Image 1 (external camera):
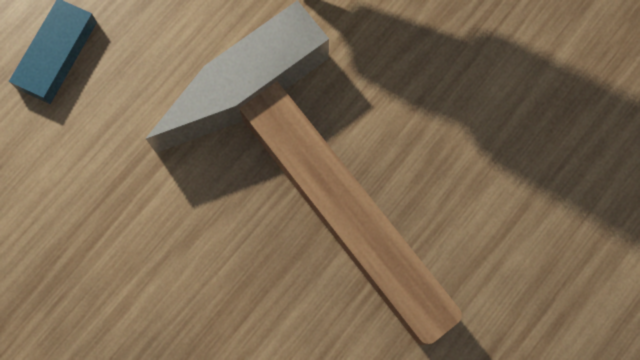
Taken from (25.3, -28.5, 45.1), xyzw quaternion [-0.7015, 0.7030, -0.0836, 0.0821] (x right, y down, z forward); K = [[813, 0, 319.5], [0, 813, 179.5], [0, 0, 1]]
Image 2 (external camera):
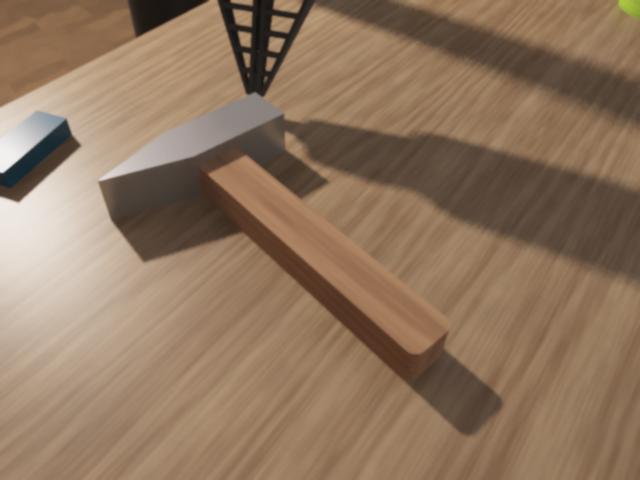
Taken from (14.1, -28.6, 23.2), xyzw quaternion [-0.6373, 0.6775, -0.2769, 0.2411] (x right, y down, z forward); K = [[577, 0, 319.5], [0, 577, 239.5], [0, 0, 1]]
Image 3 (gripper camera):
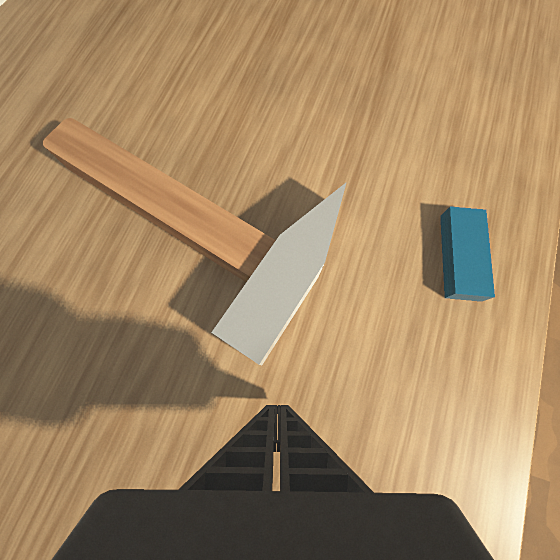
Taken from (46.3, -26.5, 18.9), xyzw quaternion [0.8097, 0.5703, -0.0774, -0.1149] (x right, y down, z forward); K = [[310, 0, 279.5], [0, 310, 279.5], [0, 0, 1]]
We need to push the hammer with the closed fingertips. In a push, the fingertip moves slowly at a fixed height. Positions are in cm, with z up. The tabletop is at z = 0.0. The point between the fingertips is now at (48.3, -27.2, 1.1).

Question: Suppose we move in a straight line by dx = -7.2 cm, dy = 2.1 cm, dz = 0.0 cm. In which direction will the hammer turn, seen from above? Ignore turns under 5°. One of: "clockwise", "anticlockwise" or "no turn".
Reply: clockwise
